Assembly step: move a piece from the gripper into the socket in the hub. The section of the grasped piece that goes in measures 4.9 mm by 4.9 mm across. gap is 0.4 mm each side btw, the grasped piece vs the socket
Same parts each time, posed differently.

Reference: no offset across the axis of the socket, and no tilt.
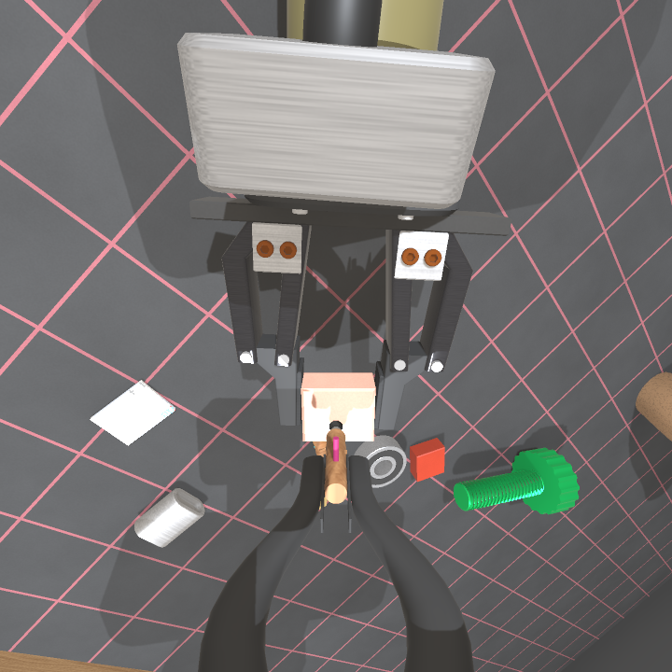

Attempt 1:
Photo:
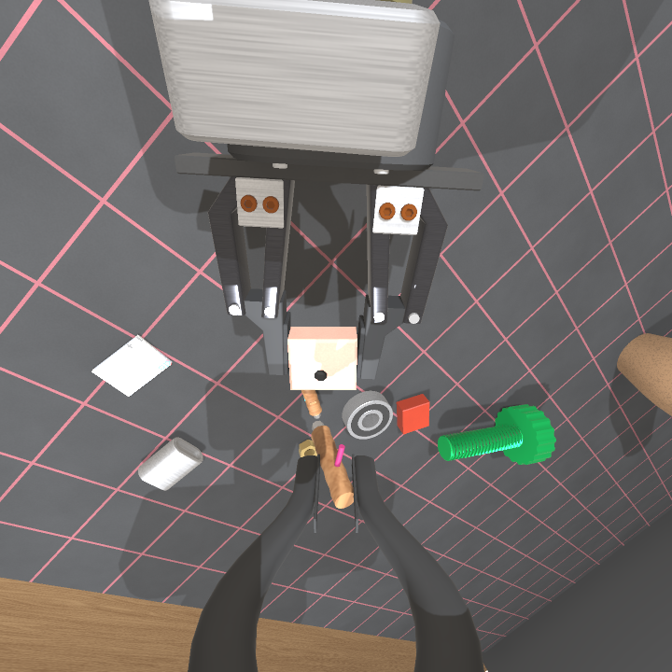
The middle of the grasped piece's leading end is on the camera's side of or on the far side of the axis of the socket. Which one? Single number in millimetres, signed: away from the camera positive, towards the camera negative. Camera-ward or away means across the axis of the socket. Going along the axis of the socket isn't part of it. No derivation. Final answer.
9.6

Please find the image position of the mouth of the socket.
[320, 375]

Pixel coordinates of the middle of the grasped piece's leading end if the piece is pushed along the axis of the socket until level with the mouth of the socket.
[319, 392]

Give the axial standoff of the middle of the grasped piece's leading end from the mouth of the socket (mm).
23.9
